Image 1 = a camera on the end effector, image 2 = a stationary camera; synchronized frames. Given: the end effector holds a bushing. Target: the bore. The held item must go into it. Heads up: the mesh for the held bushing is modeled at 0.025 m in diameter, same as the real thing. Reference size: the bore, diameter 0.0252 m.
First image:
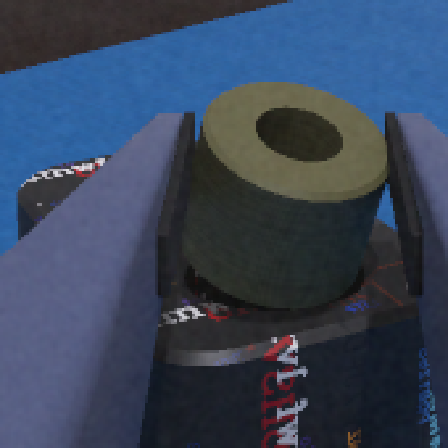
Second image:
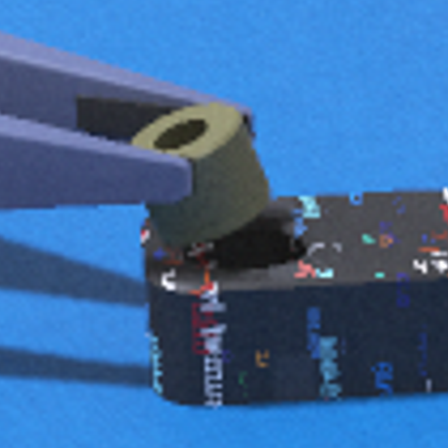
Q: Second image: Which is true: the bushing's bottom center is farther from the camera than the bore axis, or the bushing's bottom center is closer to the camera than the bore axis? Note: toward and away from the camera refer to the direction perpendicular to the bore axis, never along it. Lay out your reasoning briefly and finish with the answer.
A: The second image: bottom at (214, 210), bore at (244, 242)
The first image: bottom at (269, 242), bore at (274, 260)
Let g be the gap along the axis, d the offset away from the second image's camera, and s the offset to the right in the second image
s ≈ -5.8 mm
In the second image it looks 6.7 mm out along the axis: 0.93 g + 0.37 d = 6.7
In the first image it looks -0.7 mm across the axis (right is positive): -0.91 d - 0.41 s = -0.7
Solving: g = 5.9 mm, d = 3.4 mm
So: farther
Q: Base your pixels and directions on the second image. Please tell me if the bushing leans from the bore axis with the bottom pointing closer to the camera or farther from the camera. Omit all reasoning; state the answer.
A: farther
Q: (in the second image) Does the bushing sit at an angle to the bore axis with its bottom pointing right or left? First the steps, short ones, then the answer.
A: Bottom at (214, 210)
10 mm back along its center line: (195, 168)
If it were straight, that would be at (211, 163)
The difference has a component of 15.9 px left
At about 5.0 px/mm, that's 15.9 / 5.0 = 3.2 mm
Its back end leans asin(3.2 / 10) = 19° that way, so its bottom points right
So: right
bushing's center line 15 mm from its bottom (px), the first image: (294, 152)
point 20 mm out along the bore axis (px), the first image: (274, 124)
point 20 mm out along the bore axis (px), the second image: (239, 148)
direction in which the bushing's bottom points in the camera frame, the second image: [0.32, 0.76, 0.57]
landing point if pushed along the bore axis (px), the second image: (215, 237)
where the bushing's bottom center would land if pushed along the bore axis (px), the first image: (269, 282)
